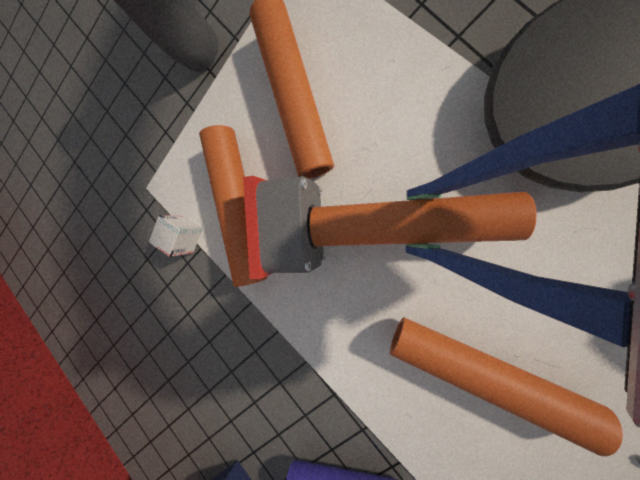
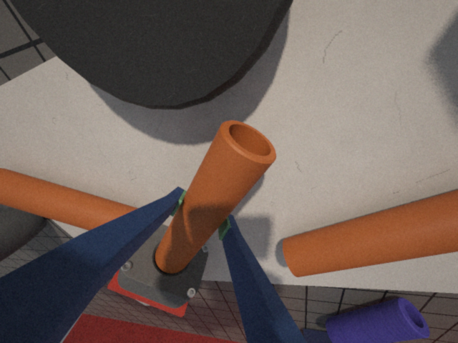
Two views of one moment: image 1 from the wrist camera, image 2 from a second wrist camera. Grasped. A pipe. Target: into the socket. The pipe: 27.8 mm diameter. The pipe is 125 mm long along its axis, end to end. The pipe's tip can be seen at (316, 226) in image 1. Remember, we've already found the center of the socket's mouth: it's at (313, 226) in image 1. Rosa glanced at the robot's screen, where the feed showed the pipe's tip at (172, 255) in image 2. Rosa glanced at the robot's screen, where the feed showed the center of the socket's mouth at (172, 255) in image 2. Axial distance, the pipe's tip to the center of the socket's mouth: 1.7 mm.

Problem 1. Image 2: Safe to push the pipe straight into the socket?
Yes. It's lined up and straight, so push it straight in.
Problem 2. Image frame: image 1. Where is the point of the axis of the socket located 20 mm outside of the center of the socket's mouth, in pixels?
(341, 225)
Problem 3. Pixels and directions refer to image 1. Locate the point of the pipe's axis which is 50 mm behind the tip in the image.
(389, 223)
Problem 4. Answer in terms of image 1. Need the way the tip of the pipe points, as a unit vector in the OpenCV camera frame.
[-0.96, 0.03, 0.28]
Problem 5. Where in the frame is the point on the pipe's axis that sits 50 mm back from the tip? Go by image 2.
(192, 225)
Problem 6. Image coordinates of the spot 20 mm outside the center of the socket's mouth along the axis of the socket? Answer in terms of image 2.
(179, 245)
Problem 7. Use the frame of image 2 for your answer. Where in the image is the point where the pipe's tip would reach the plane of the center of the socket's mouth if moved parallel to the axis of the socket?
(172, 255)
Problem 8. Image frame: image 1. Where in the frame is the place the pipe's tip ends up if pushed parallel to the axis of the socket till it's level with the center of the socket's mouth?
(313, 226)
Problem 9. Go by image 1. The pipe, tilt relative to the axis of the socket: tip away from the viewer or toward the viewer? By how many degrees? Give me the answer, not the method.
0 degrees
